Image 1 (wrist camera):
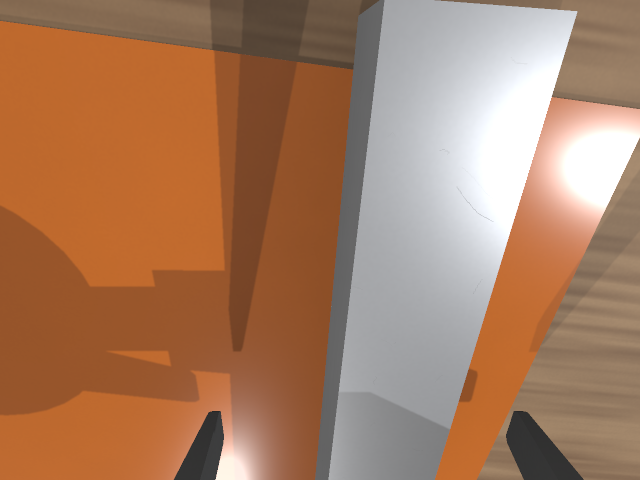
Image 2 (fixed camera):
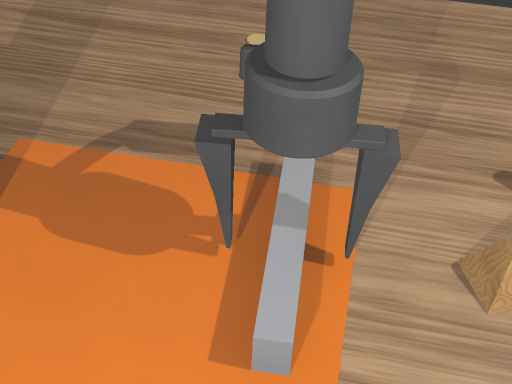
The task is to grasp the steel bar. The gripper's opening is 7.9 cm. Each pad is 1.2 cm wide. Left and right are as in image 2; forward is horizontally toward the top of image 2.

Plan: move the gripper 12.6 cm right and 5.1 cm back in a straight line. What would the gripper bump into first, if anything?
The steel bar
